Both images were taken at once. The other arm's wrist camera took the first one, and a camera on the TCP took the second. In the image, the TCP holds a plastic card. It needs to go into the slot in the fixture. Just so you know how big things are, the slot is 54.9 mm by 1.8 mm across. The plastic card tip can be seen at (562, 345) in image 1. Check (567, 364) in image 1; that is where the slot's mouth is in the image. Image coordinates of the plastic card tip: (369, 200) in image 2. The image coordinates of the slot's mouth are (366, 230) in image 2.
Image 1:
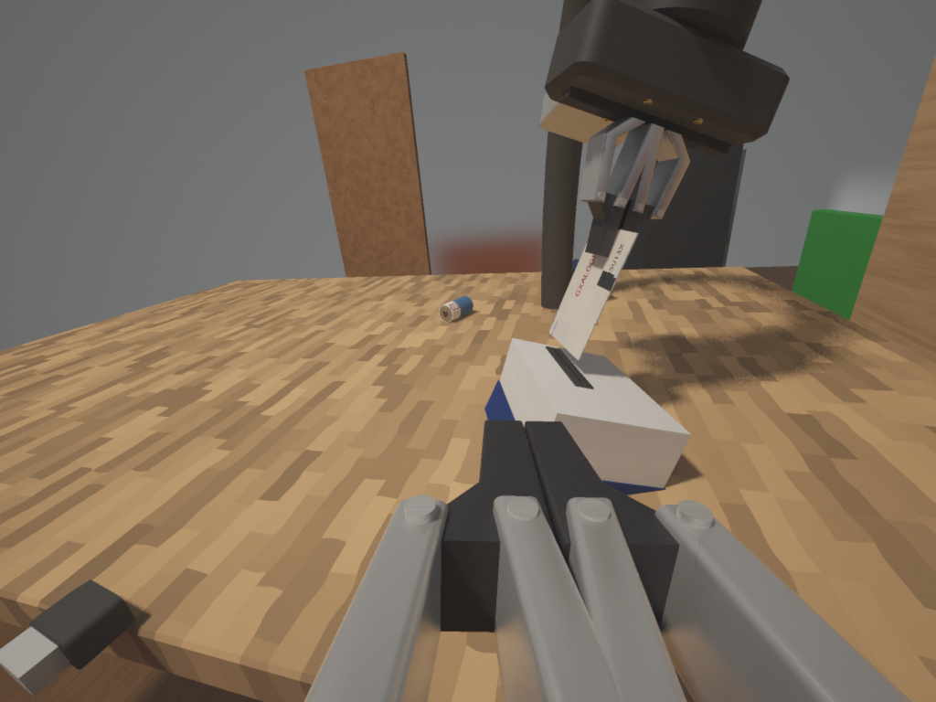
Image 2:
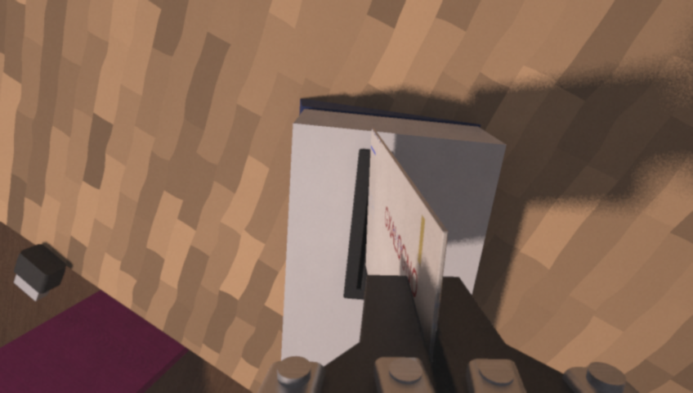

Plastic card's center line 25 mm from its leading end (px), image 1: (576, 313)
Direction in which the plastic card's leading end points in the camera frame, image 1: [-0.32, 0.89, 0.33]
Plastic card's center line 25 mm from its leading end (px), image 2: (379, 228)
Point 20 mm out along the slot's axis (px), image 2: (367, 253)
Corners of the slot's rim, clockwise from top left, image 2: (371, 165), (376, 166), (361, 288), (357, 287)
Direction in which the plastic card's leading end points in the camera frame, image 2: [-0.09, -0.35, 0.93]
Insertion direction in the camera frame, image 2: [0.00, -0.35, 0.94]
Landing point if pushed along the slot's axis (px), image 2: (368, 193)
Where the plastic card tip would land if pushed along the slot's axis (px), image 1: (559, 355)
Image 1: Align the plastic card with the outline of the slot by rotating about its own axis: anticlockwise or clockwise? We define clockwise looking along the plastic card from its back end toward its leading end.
Clockwise
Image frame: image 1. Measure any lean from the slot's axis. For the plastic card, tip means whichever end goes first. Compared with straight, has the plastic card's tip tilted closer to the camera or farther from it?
Closer to the camera.
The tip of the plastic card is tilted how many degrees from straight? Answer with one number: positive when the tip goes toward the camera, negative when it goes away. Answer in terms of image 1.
+2°
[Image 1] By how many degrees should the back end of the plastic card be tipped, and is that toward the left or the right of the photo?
4°, toward the left.
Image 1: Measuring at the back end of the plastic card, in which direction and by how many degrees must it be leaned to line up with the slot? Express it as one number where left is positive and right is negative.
+4°
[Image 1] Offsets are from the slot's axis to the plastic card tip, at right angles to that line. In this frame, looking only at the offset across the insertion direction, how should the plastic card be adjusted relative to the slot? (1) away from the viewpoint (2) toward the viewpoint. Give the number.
2
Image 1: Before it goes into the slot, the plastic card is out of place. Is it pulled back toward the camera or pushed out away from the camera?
Pushed out
